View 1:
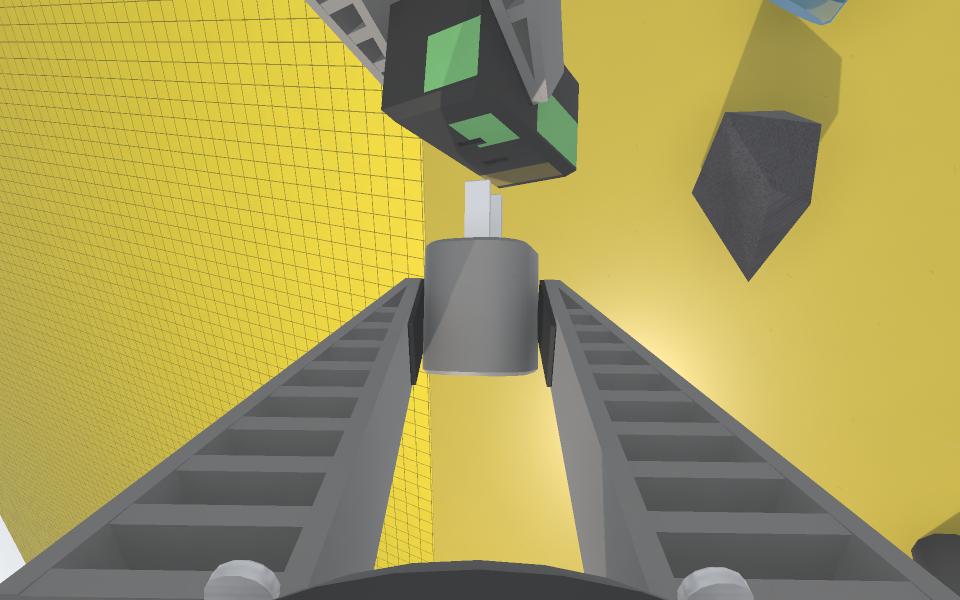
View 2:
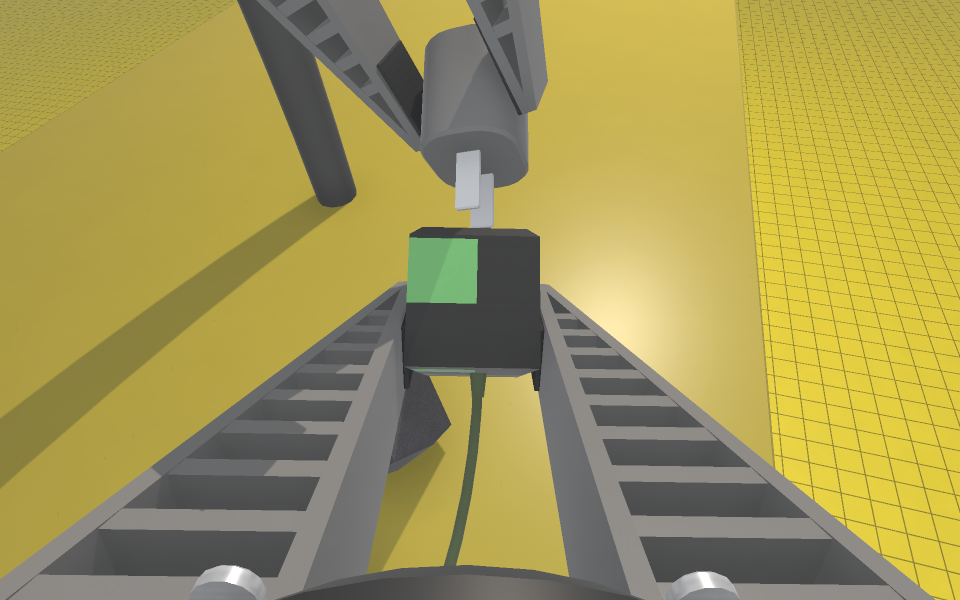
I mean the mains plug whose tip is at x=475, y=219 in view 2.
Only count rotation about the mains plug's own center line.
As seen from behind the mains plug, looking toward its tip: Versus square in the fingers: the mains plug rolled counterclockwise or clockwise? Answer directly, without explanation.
Counterclockwise
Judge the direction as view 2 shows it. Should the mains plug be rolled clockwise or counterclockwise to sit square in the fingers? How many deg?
15° counterclockwise
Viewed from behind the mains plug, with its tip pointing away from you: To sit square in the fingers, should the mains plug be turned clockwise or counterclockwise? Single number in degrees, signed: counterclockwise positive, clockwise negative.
-15
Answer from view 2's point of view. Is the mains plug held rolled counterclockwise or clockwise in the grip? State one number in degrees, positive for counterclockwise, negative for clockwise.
-15
